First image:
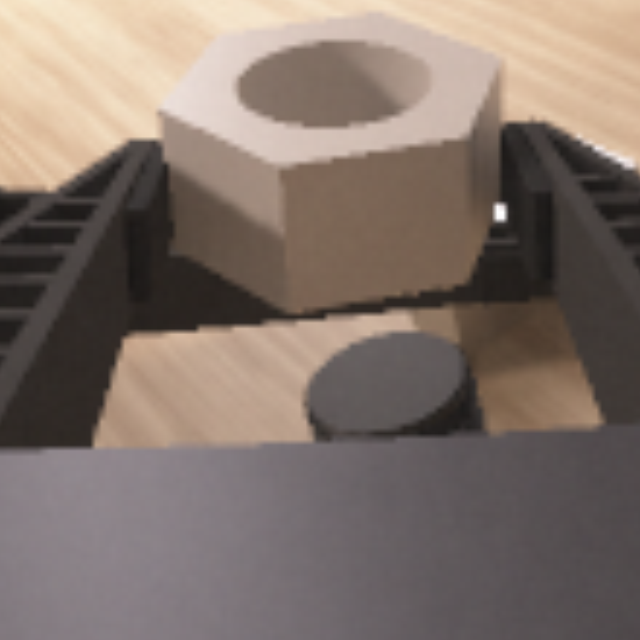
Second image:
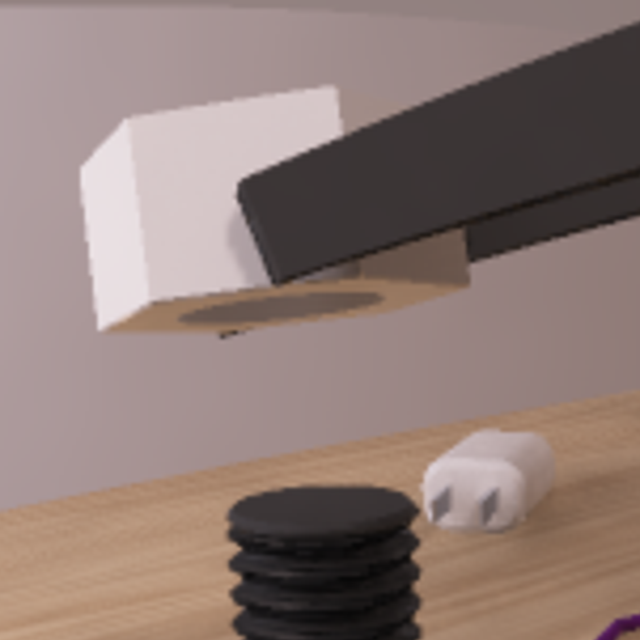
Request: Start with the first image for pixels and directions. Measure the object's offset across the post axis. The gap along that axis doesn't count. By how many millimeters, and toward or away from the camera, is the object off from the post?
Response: 2.9 mm away from the camera.

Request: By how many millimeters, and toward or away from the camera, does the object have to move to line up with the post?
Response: 2.9 mm toward the camera.

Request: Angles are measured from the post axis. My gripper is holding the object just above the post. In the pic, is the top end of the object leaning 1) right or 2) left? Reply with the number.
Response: 1

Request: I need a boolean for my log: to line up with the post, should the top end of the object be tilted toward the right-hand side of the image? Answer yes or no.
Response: no
